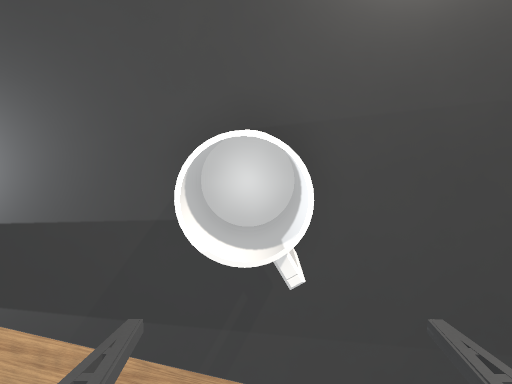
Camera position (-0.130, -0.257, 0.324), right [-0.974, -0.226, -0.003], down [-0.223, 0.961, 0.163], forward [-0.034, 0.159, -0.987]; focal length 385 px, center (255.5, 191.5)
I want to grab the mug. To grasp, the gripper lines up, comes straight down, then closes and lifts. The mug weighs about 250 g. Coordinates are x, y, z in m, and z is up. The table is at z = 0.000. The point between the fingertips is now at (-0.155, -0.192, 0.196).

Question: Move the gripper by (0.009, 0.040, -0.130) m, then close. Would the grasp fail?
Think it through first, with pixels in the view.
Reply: Open fingertips: (174, 281) and (317, 281)
Their height above the table: 0.066 m
Way in: clear.
The fingers overlap it by 0.013 m from their tips.
They only catch its edge, so the first finger pushes it aside.
Answer: Yes.

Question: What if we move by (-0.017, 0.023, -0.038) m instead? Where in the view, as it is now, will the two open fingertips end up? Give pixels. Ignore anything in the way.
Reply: (194, 337) and (411, 338)

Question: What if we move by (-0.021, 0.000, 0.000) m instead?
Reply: (202, 337) and (484, 338)

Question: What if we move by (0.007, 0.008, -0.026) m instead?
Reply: (142, 308) and (379, 308)
